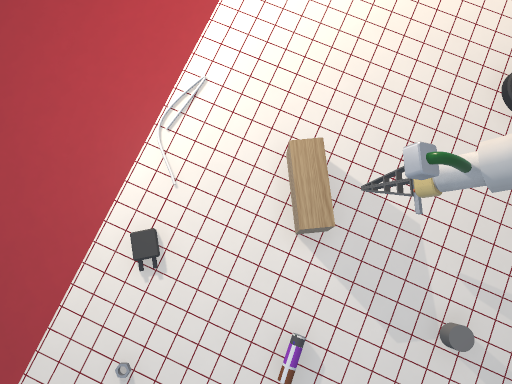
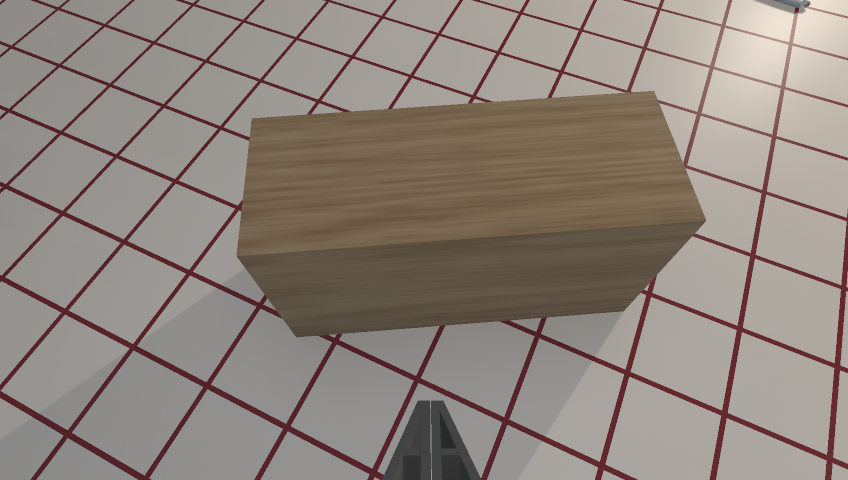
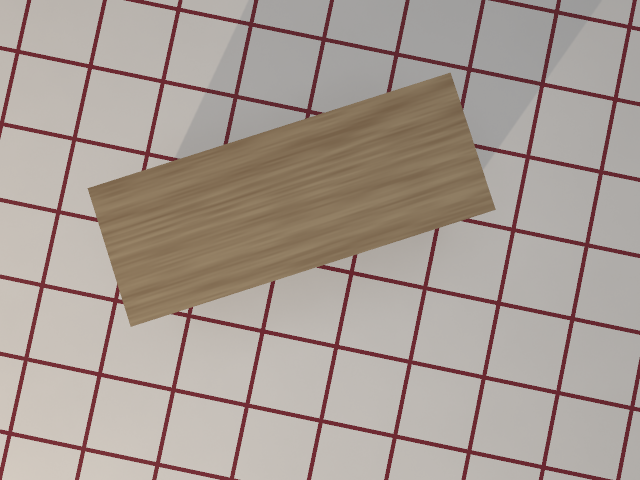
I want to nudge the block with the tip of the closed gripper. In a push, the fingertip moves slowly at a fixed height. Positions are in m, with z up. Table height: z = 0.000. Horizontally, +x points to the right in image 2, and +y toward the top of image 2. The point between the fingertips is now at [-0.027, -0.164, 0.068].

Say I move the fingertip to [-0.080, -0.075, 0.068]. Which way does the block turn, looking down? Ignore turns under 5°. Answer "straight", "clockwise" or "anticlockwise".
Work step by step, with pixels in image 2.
The push goes from [430, 428] to [268, 143].
In image 2, it goes mostly up.
The center of mass is at [458, 225]. Projected to the push's height, it's at [463, 174].
The push's line passes left of the center of mass.
Pushing up, left of the center of mass, turns it clockwise.
Answer: clockwise

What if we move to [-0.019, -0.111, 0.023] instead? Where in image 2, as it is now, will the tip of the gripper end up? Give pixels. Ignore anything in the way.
[450, 296]

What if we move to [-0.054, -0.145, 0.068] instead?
[327, 352]

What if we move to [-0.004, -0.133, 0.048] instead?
[505, 332]

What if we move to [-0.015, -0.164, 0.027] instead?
[469, 449]

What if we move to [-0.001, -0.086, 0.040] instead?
[500, 216]

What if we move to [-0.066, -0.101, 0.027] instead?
[326, 269]

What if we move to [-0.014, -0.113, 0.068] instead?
[473, 244]
